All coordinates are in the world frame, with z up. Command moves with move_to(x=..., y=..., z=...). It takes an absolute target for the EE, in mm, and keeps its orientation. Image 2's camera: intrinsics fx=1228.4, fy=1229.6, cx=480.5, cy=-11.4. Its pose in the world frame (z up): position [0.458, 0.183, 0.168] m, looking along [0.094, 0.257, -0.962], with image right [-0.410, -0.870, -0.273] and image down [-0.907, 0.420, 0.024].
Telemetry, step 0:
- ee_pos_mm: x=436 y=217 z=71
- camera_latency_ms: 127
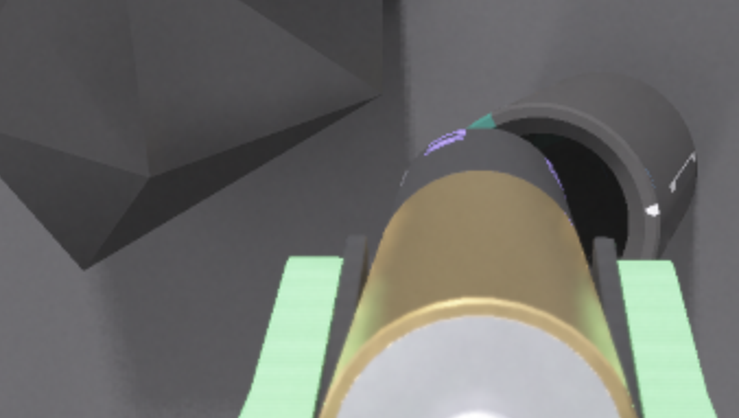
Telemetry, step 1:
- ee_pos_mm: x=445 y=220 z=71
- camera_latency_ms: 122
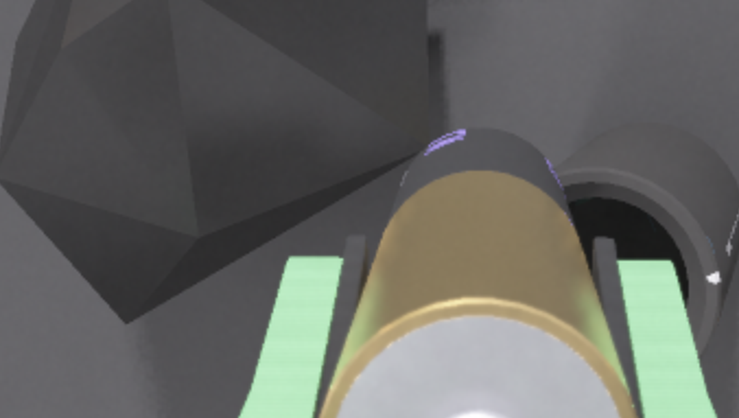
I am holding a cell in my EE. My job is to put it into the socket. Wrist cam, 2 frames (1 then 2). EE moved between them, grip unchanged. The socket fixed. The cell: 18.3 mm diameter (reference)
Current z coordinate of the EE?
71 mm
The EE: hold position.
move_to(x=445, y=220, z=71)
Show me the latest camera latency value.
122 ms
